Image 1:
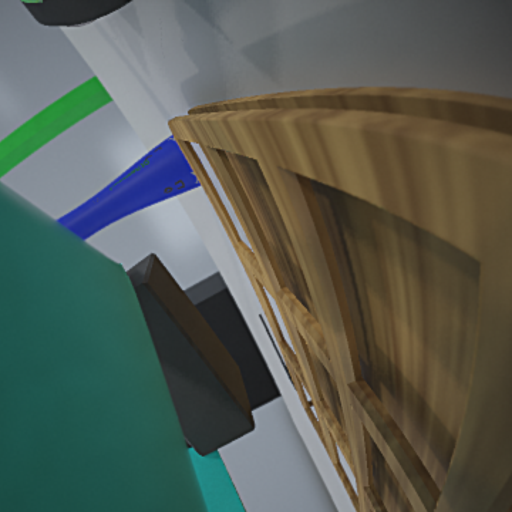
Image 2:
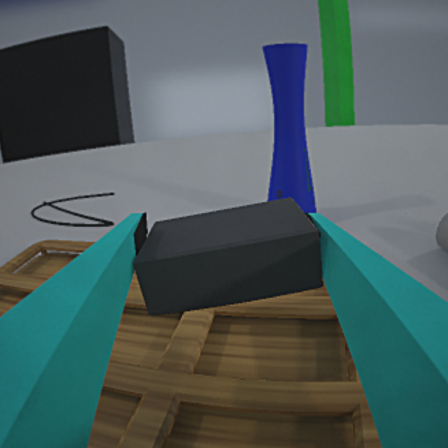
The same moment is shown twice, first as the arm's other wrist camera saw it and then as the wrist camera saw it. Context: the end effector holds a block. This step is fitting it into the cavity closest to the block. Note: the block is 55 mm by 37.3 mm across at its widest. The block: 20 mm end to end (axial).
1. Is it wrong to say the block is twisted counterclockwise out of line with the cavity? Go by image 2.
No
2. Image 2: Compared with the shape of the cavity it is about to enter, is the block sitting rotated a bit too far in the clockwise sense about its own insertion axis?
No
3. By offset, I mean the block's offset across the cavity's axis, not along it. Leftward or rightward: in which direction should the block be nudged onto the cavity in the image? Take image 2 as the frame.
Rightward
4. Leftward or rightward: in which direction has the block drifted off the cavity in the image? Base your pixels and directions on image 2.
Leftward
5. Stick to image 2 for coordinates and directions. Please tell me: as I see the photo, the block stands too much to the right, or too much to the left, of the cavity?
Too much to the left
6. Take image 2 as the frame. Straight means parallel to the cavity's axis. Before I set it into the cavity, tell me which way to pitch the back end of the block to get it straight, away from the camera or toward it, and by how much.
Toward the camera by 3°
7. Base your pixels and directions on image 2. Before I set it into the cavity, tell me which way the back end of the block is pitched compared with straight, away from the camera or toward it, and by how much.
Away from the camera by 3°
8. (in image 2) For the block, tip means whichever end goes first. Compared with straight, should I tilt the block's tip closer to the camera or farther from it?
Farther from the camera.
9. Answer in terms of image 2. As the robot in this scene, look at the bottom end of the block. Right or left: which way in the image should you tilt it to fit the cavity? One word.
left
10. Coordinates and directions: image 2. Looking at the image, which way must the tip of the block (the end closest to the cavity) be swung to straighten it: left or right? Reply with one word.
left
